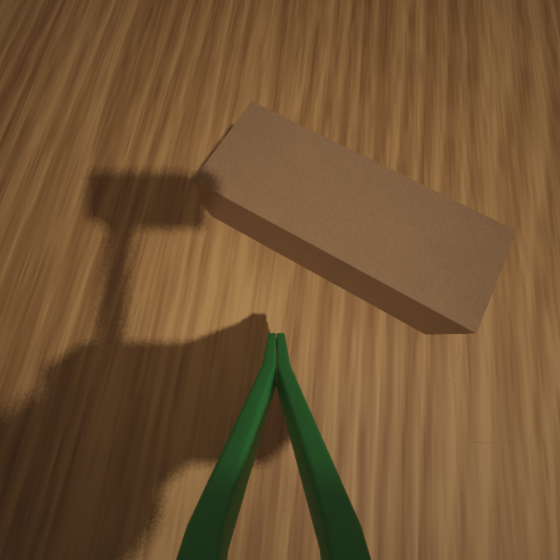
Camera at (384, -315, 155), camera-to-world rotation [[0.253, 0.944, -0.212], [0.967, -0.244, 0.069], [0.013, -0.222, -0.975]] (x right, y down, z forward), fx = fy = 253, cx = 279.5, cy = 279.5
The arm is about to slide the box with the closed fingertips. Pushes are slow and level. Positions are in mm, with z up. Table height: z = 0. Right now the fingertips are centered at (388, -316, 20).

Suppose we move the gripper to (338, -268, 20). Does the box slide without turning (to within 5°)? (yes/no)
yes
